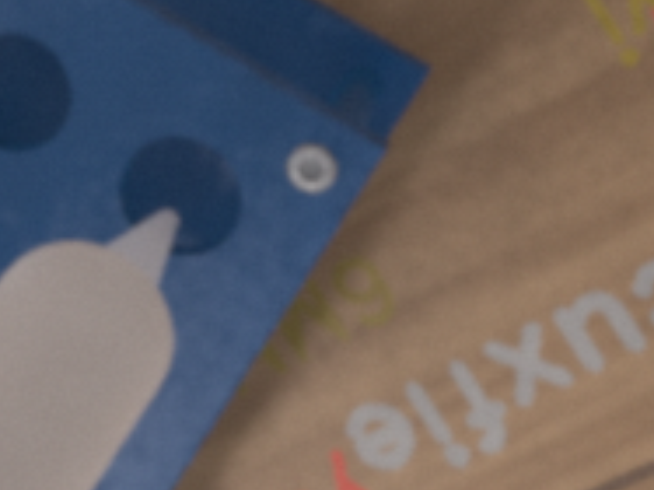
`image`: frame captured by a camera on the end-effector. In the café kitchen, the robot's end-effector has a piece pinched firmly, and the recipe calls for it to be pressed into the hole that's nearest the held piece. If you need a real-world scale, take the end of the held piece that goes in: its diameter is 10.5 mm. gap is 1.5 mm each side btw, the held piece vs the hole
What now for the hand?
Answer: It's lined up and straight, so push it straight in.
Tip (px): (167, 219)
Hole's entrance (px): (180, 196)
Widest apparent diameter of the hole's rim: 127 px
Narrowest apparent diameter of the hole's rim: 115 px
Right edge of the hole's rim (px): (242, 203)
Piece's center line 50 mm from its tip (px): (32, 393)
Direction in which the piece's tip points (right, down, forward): [0.37, -0.21, 0.91]
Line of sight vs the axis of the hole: 22°
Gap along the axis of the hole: 8 mm
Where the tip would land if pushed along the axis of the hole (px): (185, 196)
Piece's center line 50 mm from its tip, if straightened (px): (32, 393)
